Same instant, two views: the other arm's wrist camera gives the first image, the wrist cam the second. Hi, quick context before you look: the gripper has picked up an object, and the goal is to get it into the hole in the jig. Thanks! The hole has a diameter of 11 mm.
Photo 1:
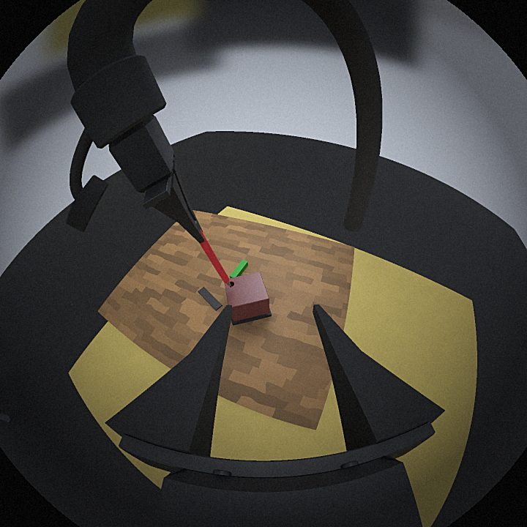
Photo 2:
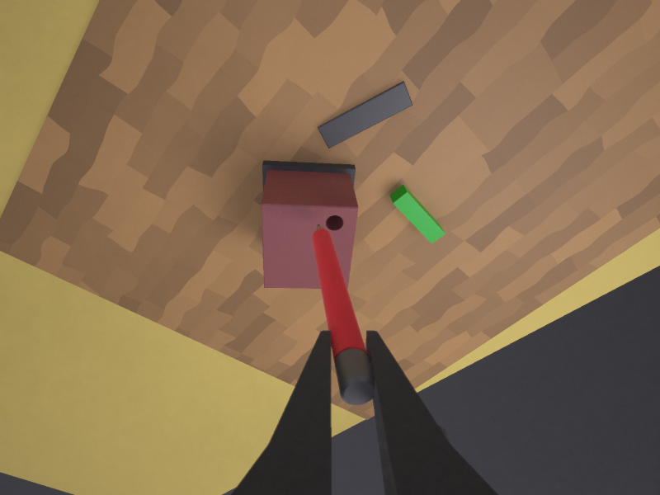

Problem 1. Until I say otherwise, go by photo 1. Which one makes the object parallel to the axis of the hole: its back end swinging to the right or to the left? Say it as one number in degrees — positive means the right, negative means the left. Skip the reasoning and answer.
12
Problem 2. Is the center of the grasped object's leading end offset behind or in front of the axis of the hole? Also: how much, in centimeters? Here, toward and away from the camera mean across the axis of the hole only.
1.02 cm in front
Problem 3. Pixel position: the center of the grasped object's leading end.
[231, 287]
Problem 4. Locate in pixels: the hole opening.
[231, 284]
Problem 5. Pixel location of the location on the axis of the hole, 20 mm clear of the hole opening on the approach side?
[229, 276]
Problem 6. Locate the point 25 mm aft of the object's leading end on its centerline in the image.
[225, 278]
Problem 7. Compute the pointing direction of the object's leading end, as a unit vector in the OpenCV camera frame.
[0.23, 0.64, 0.73]
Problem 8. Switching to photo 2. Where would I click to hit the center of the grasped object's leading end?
[318, 225]
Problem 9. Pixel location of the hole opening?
[334, 223]
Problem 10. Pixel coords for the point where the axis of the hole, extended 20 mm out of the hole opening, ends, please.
[336, 241]
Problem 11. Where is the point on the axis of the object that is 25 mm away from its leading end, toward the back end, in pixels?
[322, 240]
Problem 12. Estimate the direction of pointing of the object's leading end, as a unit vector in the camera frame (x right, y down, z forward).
[-0.11, -0.40, 0.91]
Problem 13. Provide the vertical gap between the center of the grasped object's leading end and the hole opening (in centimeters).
0.49
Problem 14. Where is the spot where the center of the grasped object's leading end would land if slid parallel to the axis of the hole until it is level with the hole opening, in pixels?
[318, 220]
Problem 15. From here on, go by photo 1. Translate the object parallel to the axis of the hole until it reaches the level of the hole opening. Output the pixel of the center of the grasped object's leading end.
[231, 289]
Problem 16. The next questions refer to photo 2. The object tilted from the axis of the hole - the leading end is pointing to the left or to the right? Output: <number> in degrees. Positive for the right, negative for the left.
-4
